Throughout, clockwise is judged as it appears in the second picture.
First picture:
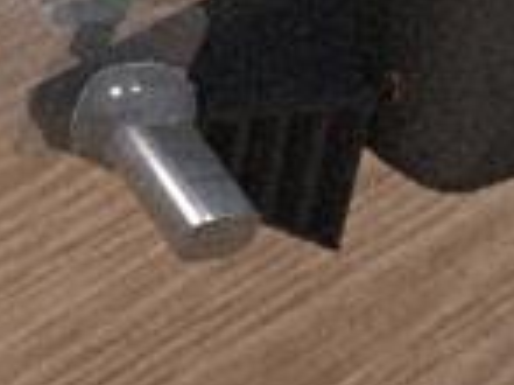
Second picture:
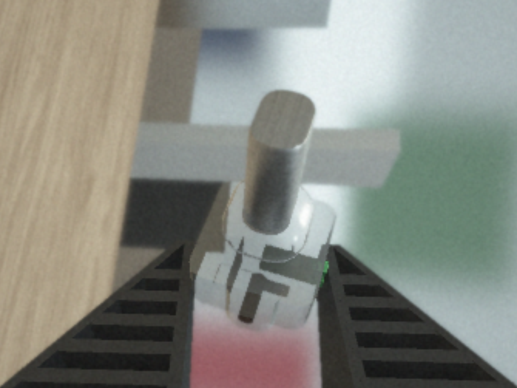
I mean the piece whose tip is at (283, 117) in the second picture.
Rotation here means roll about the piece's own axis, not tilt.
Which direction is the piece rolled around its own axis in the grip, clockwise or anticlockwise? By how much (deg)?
clockwise, 17 degrees

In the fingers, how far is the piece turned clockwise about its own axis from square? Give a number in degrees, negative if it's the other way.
17
